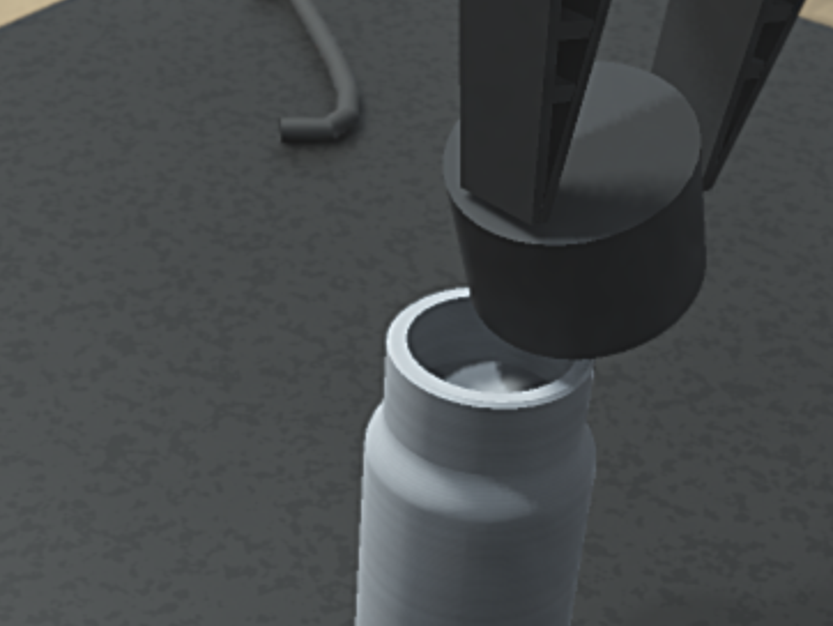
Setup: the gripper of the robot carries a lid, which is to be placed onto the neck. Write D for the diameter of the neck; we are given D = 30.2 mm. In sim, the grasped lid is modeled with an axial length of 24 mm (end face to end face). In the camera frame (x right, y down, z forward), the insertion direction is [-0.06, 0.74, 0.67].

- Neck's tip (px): (491, 342)
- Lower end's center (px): (585, 268)
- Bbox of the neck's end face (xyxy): [391, 288, 592, 401]
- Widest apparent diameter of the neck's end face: 201 px
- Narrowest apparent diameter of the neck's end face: 113 px
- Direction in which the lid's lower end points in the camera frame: [0.18, 0.54, 0.82]
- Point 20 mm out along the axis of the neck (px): (504, 219)
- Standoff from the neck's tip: 6.0 mm
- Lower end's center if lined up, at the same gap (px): (495, 307)
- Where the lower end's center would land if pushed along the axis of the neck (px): (580, 303)
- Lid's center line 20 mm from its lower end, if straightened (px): (603, 144)

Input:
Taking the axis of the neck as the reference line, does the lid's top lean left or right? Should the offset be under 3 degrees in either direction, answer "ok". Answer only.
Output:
Left

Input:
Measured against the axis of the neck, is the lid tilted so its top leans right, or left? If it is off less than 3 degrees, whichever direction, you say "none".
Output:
Left

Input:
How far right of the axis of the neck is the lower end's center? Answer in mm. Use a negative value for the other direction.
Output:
12.2

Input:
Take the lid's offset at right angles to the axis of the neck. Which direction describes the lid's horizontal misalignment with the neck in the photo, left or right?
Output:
Right

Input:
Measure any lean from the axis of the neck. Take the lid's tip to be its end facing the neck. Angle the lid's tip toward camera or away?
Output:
toward

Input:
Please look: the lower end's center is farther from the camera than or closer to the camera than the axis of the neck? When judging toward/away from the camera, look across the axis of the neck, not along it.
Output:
Farther

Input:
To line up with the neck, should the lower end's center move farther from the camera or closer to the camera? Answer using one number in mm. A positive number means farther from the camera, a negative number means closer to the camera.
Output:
-13.0
